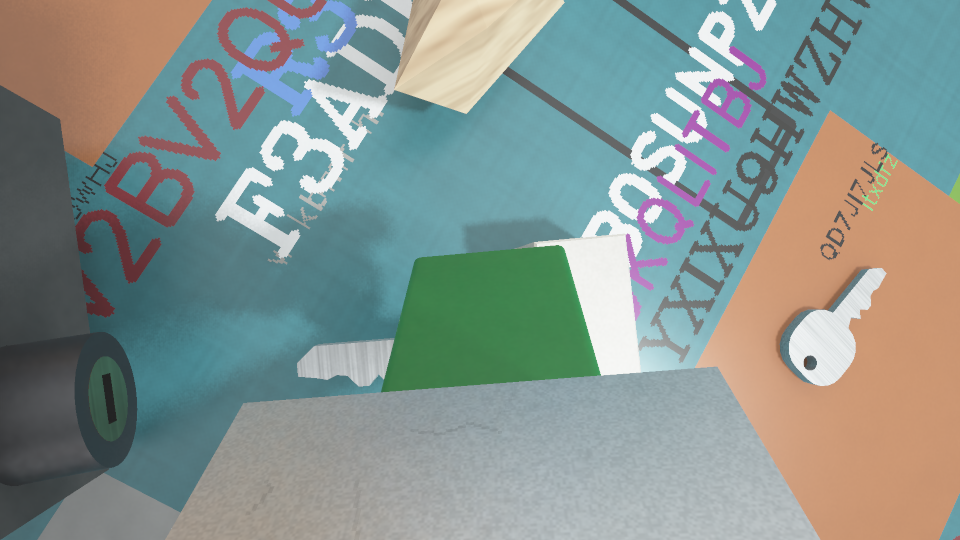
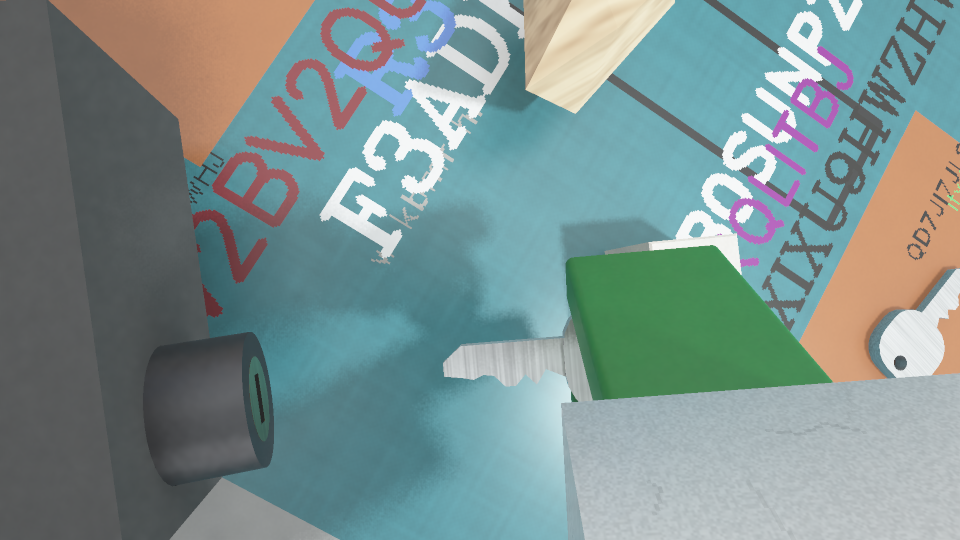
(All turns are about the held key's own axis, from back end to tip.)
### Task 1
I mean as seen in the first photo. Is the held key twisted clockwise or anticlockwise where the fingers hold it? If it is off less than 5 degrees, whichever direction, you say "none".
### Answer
clockwise

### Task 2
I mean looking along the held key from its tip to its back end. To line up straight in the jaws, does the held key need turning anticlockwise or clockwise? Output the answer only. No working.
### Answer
clockwise

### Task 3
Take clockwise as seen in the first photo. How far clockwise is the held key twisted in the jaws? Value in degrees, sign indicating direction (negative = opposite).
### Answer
25.3
